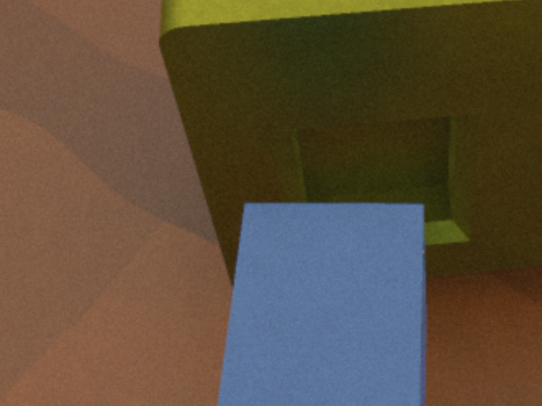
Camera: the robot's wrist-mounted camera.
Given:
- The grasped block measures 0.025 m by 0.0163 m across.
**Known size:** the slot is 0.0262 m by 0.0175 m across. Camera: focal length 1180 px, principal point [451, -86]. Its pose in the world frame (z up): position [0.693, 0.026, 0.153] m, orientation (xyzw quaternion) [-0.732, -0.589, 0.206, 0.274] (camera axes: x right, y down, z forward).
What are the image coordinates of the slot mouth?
[379, 191]
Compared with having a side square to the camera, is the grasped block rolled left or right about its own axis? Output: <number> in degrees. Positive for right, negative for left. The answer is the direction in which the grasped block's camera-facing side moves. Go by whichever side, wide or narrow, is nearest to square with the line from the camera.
-5
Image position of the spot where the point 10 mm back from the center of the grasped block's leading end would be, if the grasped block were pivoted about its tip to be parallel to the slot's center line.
[348, 367]
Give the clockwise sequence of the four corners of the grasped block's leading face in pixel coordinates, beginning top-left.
[245, 201], [423, 202], [426, 320], [273, 319]
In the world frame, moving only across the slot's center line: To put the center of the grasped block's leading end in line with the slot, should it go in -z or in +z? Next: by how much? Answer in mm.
8.7 mm -z
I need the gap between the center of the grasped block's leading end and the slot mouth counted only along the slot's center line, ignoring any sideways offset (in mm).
12.0
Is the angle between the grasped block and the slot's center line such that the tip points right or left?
Right
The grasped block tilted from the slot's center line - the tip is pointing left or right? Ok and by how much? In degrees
7° right
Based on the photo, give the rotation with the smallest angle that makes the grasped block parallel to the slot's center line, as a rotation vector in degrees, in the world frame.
[0, 3, 7]
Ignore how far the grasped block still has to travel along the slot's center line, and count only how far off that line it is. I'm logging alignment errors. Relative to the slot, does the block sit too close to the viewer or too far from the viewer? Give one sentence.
It sits too close to the viewer.
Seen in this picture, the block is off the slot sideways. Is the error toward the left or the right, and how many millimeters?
Toward the left, 4.3 mm
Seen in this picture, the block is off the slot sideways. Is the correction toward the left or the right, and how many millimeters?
Toward the right, 4.3 mm
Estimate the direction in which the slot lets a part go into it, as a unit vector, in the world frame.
[-0.99, 0.11, 0.00]
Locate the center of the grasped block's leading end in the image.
[342, 265]
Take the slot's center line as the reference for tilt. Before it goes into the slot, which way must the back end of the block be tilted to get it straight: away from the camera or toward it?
The back end must be tilted 3° away from the camera.
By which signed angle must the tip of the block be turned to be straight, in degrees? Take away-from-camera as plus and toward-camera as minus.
-3°
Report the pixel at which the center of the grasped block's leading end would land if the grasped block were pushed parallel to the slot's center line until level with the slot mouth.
[336, 157]
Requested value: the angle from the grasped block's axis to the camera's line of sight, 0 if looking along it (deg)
64
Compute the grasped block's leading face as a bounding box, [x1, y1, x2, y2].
[245, 201, 426, 320]
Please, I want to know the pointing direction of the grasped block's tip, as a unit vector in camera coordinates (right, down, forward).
[0.00, -0.73, 0.68]
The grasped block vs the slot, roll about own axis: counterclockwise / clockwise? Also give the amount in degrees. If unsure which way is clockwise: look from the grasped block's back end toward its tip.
1° counterclockwise
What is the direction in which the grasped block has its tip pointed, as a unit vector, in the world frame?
[-0.97, 0.22, -0.05]
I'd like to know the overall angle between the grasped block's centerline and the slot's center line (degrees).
7
